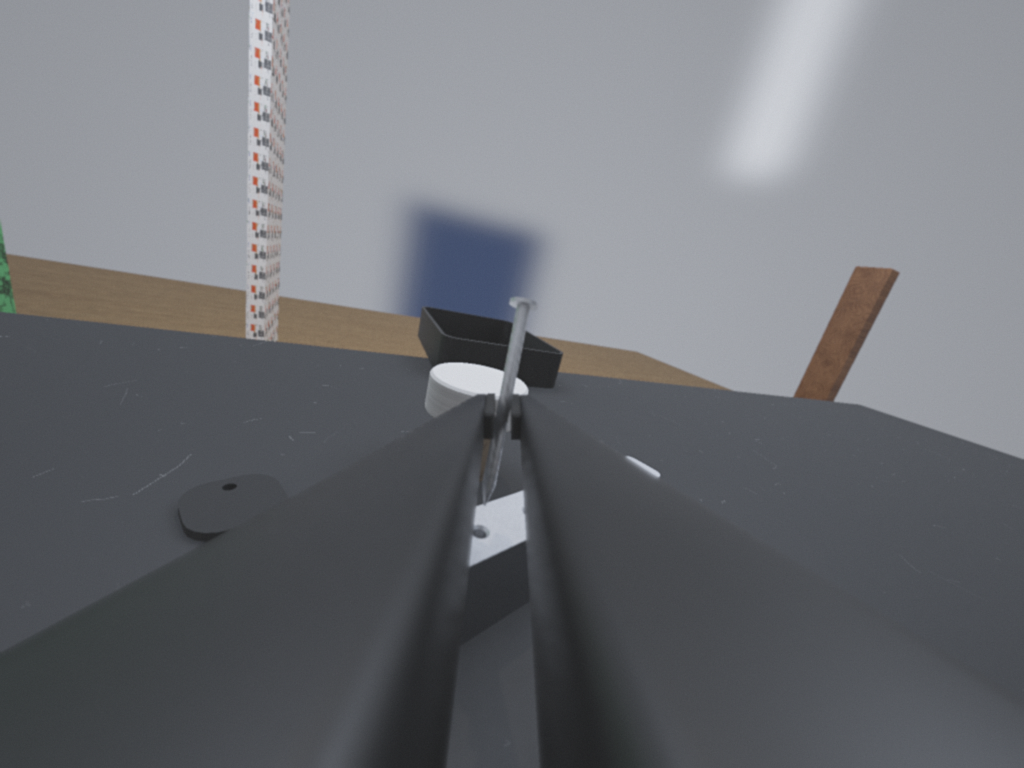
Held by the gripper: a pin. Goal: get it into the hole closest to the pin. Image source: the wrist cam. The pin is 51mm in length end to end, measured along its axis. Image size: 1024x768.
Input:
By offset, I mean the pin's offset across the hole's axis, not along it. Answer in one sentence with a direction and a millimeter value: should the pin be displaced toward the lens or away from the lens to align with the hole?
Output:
It should be displaced 1.1 mm away from the lens.
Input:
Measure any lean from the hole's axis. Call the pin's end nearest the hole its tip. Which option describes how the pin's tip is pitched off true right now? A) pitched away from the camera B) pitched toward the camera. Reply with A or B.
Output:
B
